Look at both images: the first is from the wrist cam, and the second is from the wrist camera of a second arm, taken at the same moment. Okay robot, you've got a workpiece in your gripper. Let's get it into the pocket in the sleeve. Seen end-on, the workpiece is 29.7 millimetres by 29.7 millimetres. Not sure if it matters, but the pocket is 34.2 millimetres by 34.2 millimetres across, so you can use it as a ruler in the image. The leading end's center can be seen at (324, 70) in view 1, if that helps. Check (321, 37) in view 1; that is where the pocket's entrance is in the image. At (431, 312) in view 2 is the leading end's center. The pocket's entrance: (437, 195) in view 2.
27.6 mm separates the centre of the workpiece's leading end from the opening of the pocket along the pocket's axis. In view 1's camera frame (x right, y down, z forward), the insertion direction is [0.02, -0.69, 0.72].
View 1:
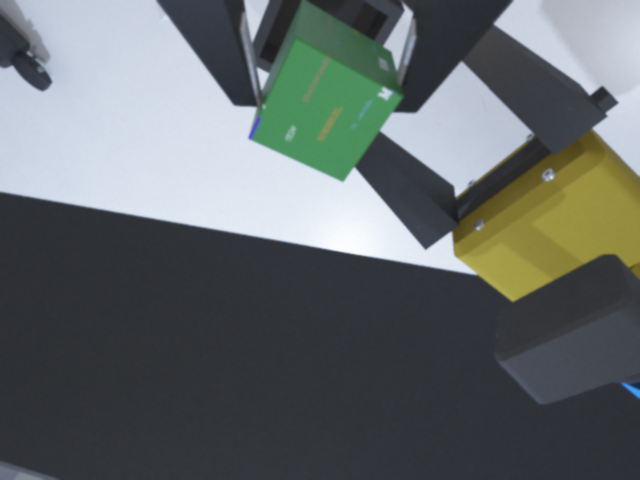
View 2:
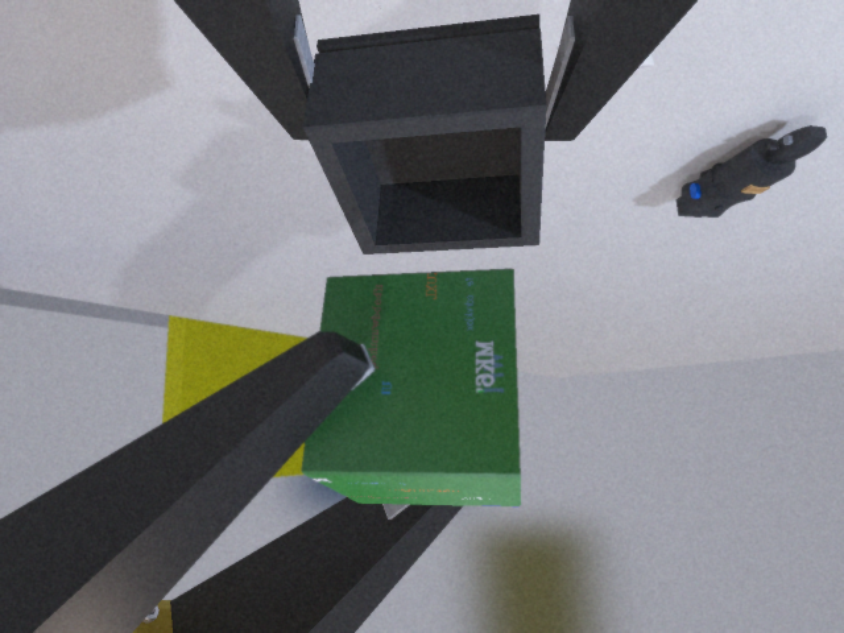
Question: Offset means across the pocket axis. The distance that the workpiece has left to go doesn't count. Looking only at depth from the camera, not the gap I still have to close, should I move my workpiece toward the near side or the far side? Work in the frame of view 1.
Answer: Toward the near side.
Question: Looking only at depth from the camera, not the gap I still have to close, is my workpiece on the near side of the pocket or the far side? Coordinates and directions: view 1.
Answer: It's on the far side.
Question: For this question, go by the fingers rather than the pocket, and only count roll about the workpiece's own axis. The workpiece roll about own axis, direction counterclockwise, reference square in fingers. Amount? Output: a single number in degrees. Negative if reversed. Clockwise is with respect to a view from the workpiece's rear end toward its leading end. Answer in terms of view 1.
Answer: -26.2
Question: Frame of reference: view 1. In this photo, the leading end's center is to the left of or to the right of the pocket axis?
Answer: right
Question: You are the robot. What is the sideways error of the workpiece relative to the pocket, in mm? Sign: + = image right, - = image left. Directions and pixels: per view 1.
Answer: +2 mm
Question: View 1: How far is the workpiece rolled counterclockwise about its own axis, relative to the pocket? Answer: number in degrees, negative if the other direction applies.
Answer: 0.0
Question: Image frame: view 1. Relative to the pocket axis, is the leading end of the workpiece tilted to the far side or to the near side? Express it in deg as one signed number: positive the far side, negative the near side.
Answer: 0.1
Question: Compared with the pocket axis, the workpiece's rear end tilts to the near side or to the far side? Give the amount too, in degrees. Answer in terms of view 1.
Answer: near side, 0.1 degrees
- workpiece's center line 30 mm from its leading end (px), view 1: (322, 116)
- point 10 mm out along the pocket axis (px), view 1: (320, 47)
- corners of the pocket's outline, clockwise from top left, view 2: (331, 143), (521, 126), (521, 237), (375, 245)
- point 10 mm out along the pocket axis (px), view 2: (435, 236)
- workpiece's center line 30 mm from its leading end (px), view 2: (425, 484)
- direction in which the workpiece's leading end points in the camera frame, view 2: [0.04, -0.90, 0.43]
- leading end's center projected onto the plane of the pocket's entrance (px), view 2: (436, 189)
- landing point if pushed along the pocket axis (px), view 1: (325, 40)
